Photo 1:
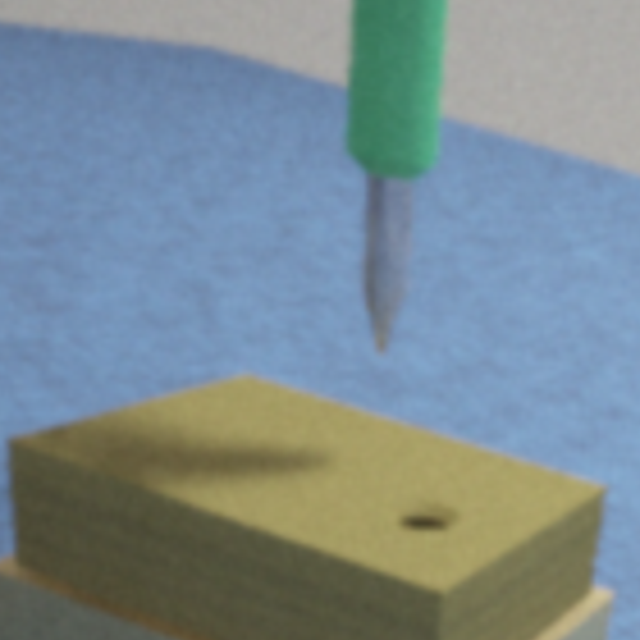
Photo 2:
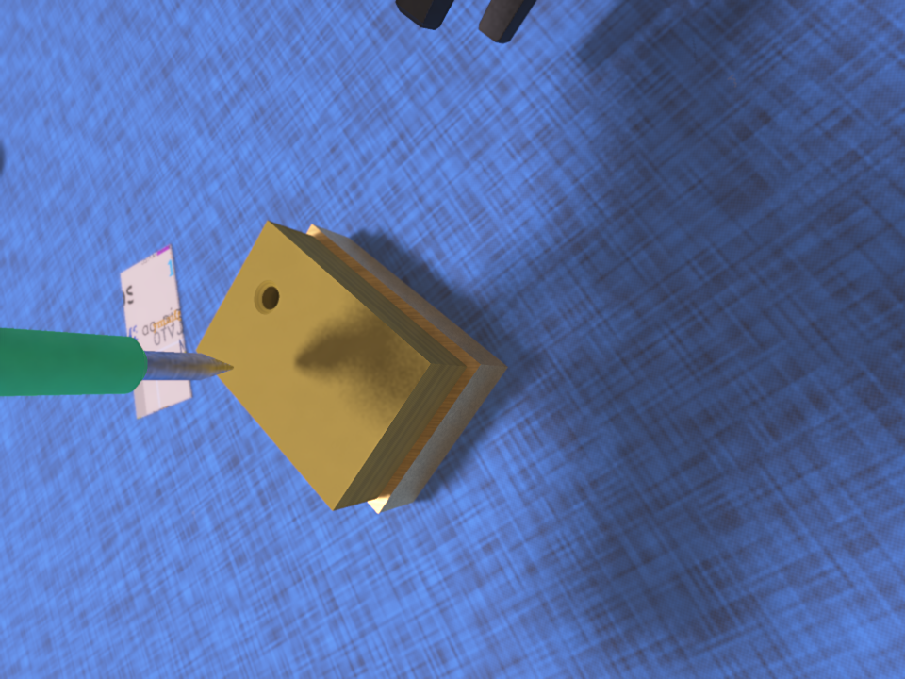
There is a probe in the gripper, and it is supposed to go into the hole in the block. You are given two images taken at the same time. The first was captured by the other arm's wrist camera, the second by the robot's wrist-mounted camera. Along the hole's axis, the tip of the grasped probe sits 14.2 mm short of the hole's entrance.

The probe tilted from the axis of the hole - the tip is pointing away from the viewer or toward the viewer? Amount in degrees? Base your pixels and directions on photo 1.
Toward, 1 degree
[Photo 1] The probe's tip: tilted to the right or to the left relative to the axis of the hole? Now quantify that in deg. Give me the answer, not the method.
0 degrees
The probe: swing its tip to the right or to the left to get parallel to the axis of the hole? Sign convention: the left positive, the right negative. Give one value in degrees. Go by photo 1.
0
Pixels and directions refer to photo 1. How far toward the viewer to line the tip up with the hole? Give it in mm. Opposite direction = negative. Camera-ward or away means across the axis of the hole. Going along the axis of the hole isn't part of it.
17.7
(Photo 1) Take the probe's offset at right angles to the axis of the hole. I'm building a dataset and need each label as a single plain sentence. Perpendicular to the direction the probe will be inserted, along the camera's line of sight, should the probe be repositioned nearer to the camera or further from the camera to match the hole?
It should be repositioned nearer to the camera.
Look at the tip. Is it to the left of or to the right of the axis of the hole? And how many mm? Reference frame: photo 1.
Left, 6.4 mm
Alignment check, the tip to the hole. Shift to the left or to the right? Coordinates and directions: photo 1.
Right
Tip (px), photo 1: (380, 354)
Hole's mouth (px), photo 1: (423, 515)
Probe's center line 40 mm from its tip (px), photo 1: (399, 15)
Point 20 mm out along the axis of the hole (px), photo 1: (436, 356)
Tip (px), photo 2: (232, 367)
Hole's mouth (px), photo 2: (266, 297)
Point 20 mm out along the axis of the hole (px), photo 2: (198, 284)
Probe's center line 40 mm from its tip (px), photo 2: (32, 362)
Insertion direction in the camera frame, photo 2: [0.48, 0.09, 0.87]
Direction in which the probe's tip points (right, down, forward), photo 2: [0.48, 0.07, 0.87]
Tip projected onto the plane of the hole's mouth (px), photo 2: (279, 369)
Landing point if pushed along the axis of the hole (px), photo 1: (374, 457)
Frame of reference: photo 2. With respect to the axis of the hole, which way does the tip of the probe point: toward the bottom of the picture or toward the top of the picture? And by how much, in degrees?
Up, 1 degree
